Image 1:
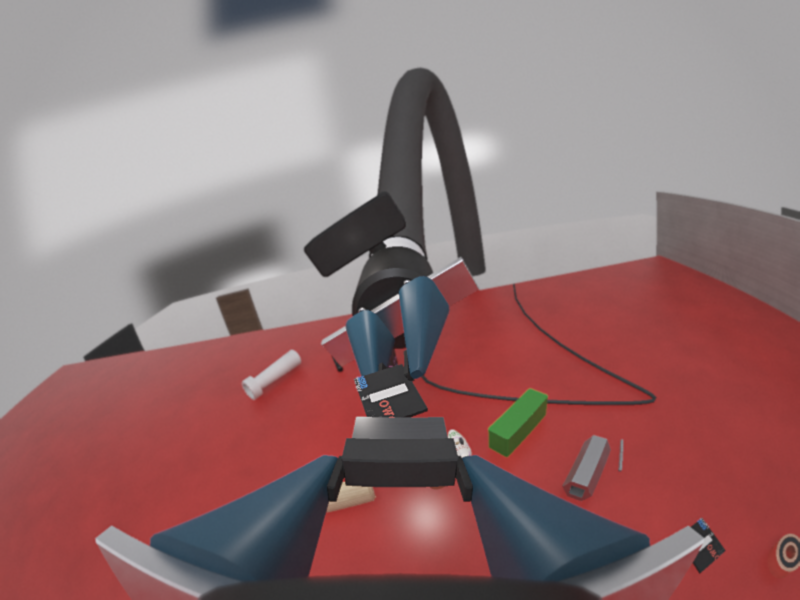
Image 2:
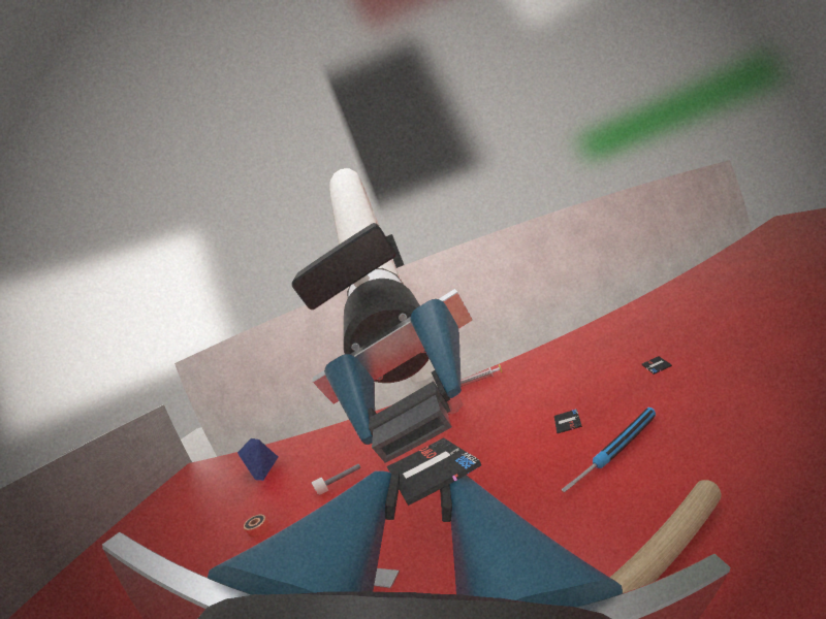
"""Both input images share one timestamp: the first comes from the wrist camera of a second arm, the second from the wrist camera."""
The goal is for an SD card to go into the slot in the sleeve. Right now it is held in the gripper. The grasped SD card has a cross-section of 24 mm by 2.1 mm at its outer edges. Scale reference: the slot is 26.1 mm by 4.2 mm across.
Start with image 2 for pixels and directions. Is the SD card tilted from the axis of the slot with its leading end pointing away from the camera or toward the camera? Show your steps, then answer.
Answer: Leading end at [416, 454]
30 mm back along its center line: [442, 481]
If it were straight, that would be at [424, 510]
The difference has a component of 21.7 px toward the camera
At about 2.37 px/mm, that's 21.7 / 2.37 = 9.2 mm
Its rear end leans asin(9.2 / 30) = 18° that way, so its leading end points away from the camera
So: Away

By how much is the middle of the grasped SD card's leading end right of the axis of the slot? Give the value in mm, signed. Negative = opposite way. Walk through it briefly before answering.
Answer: Leading end at [416, 454], slot at [411, 438]
Gap along the axis ≈ 8.5 mm
Pushed straight in, it lands at [414, 442]
Its miss has a component of 2.6 px right
Scale that way ≈ 2.55 px/mm
Offset = 2.6 / 2.55 = 1.0 mm
So: 1.0

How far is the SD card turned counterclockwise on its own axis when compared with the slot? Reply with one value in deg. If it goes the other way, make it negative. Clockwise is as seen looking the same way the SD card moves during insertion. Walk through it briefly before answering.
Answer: Across its leading end, its midline runs from [387, 468] to [444, 439]
Matched to the slot, that would run from [390, 473] to [442, 435]
So it's rolled about 10° clockwise
So: -10

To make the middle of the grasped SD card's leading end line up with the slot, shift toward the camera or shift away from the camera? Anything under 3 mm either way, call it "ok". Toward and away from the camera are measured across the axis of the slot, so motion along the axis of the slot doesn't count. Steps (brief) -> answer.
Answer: Image 2: leading end at [416, 454], slot at [411, 438]
Image 1: leading end at [399, 419], slot at [400, 427]
Let g be the gap along the axis, d the offset away from image 2's camera, and s the offset to the right in image 2
s ≈ 1.0 mm
In image 2 it looks 6.4 mm out along the axis: 0.54 g + 0.84 d - 0.01 s = 6.4
In image 1 it looks 3.2 mm out along the axis: 0.6 g - 0.72 d - 0.34 s = 3.2
Solving: g = 8.5 mm, d = 2.2 mm
So: ok

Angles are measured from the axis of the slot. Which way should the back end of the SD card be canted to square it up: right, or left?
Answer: It should be canted left.

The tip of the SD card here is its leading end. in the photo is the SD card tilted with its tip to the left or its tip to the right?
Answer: left

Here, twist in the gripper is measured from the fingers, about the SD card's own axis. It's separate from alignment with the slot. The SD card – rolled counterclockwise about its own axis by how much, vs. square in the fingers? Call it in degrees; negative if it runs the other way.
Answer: 26

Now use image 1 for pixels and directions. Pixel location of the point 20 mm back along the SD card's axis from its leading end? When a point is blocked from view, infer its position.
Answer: [385, 388]

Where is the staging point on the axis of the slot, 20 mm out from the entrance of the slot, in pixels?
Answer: [400, 399]

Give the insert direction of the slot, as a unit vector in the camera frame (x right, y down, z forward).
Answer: [0.00, 0.24, -0.97]

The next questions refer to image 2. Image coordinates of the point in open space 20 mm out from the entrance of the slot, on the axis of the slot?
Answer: [415, 469]

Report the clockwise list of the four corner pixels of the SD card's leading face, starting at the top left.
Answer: [386, 466], [443, 437], [445, 441], [388, 470]

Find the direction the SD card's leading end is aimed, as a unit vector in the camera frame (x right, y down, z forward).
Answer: [-0.24, 0.16, 0.96]

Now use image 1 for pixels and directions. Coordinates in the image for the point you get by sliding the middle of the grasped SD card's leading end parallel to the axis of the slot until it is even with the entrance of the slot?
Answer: [399, 432]

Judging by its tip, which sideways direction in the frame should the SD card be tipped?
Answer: Left

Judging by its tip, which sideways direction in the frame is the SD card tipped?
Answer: Right
